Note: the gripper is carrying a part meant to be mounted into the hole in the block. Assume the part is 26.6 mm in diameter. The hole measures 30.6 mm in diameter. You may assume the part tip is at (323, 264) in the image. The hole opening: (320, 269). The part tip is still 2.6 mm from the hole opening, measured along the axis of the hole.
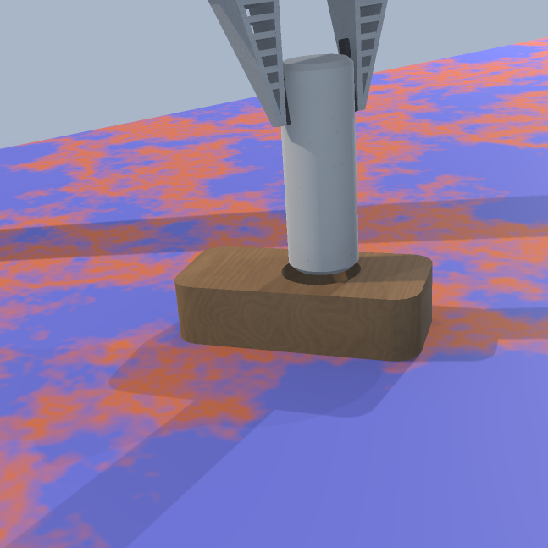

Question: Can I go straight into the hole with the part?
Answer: Yes. It's lined up and straight, so slide it straight in.
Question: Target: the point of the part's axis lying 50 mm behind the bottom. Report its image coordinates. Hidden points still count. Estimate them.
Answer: (318, 135)
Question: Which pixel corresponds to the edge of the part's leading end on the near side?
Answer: (324, 274)
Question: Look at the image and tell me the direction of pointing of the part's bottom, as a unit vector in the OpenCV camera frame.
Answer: [0.10, 0.92, 0.38]
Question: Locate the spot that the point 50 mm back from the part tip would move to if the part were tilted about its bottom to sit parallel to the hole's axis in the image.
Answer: (318, 135)
